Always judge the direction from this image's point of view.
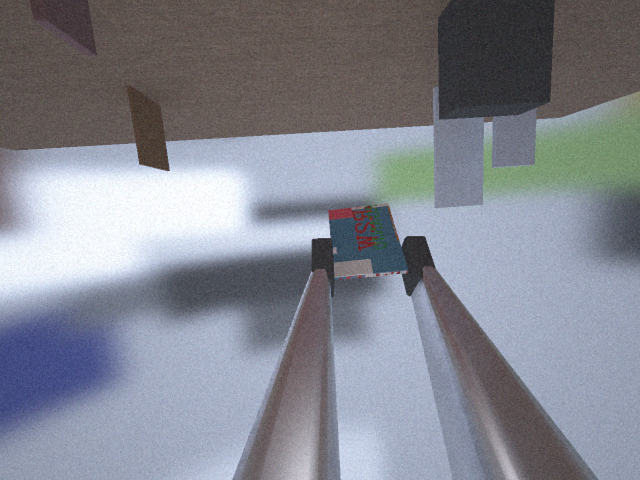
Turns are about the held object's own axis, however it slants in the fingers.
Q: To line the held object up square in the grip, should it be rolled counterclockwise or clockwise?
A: clockwise
